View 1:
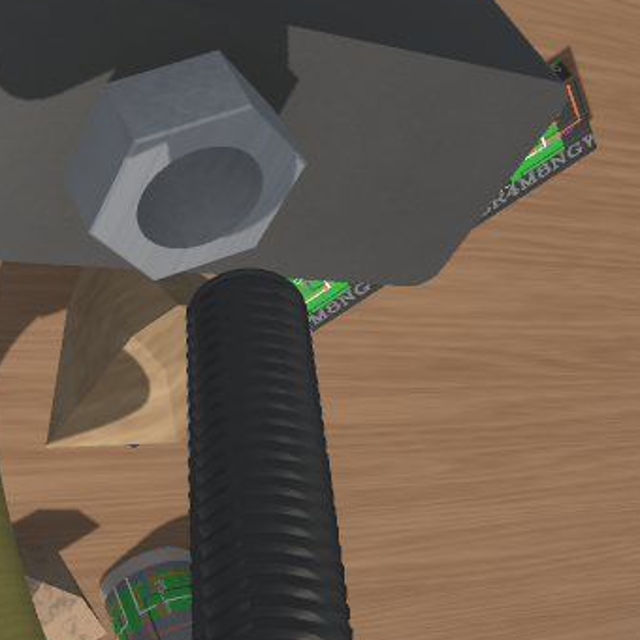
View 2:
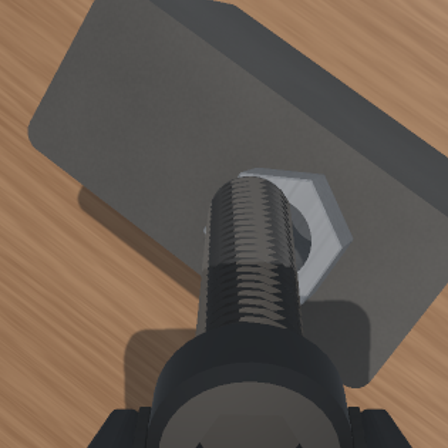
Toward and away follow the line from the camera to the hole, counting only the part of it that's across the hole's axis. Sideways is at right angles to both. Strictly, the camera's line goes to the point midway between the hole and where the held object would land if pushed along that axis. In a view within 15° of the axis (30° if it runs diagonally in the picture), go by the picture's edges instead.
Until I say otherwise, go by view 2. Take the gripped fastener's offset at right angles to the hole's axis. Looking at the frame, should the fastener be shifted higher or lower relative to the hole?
Lower

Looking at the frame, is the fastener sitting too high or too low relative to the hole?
Too high

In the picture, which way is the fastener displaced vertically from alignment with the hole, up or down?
Up

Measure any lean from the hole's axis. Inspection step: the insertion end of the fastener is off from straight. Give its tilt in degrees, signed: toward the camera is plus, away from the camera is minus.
-9°

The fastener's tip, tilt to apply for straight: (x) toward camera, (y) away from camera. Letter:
x

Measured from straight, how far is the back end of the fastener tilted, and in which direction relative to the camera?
9°, toward the camera

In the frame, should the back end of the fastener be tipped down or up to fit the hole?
up

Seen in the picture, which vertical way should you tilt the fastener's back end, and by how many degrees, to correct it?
Up, 21°

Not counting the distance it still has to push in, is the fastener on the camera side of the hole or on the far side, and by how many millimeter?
On the camera side, 4 mm.
